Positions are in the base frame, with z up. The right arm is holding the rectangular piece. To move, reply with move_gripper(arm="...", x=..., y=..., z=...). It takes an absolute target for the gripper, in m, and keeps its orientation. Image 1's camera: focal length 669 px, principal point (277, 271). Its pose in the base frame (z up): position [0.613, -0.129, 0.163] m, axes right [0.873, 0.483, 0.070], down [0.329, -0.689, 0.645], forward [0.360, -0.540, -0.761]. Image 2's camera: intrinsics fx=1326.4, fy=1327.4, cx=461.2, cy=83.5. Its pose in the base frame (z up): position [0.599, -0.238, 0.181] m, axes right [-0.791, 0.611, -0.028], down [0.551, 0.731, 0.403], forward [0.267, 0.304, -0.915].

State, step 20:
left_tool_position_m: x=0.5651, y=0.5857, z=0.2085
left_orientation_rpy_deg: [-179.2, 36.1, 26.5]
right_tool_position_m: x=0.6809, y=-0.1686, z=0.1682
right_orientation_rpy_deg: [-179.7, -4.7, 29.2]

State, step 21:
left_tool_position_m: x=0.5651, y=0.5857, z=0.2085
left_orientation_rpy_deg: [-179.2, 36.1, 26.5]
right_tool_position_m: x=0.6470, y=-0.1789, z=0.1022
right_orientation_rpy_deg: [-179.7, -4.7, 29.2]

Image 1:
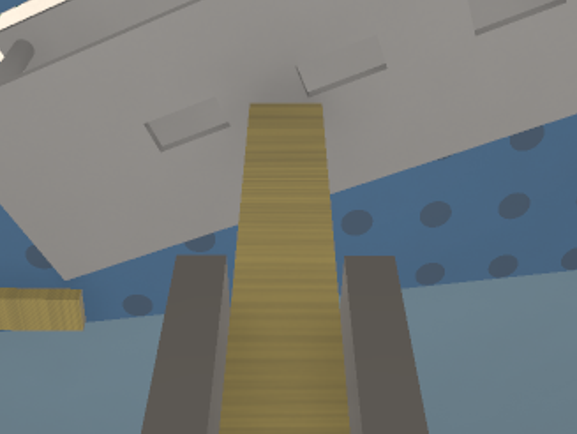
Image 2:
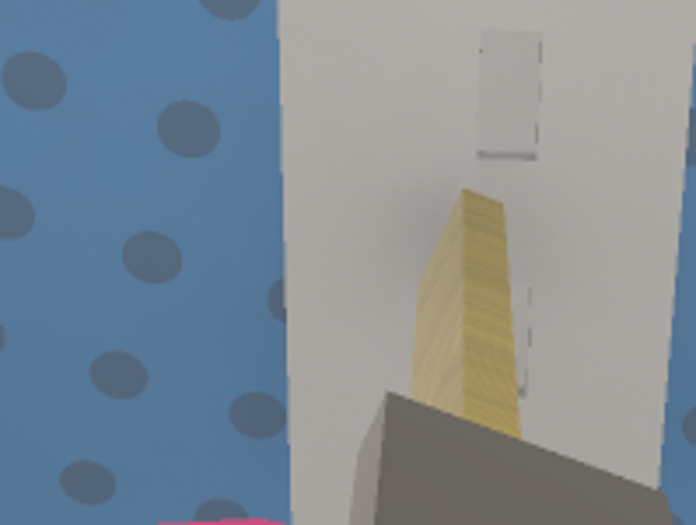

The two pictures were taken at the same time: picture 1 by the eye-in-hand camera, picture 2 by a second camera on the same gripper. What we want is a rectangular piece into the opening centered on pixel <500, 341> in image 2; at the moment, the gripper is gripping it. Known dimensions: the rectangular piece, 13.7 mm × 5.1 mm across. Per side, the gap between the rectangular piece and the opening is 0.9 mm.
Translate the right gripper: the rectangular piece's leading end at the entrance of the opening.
move_gripper(arm="right", x=0.6511, y=-0.1656, z=0.1029)

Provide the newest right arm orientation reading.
[-179.7, -4.7, 29.2]
